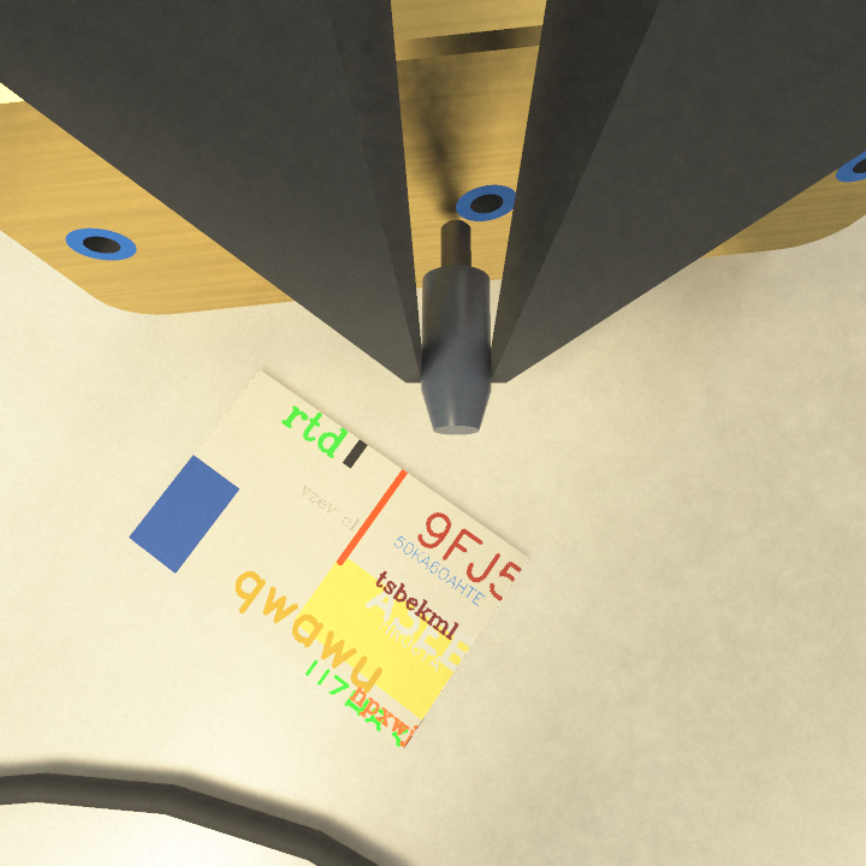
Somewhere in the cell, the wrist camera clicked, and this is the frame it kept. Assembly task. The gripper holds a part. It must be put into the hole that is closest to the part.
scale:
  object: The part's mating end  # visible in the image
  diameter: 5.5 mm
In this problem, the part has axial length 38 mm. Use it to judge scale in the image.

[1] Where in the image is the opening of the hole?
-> [486, 203]
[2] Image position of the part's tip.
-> [455, 225]
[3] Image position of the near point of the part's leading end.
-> [454, 219]
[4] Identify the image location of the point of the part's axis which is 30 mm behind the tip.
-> [456, 383]
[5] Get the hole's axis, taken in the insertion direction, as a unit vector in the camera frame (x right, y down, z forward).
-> [-0.10, -0.98, 0.19]
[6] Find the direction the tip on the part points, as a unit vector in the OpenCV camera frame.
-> [0.01, -0.98, 0.20]
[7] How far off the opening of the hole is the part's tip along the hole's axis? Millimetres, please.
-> 1.3 mm
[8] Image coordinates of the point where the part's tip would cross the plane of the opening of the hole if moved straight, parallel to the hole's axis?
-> [455, 218]
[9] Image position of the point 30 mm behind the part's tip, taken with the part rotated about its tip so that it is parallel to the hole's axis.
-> [475, 382]
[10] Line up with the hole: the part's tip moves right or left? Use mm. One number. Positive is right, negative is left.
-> 6.0
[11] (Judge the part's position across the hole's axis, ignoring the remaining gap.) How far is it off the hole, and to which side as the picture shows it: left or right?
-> 6.0 mm to the left
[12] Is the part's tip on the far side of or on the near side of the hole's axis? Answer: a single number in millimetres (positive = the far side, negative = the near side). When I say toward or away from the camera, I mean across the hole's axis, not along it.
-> 3.1
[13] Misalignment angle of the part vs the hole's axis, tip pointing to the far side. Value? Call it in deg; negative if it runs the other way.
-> 1
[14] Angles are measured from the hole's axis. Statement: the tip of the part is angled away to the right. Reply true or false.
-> true
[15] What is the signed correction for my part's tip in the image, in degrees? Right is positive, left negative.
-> -6°
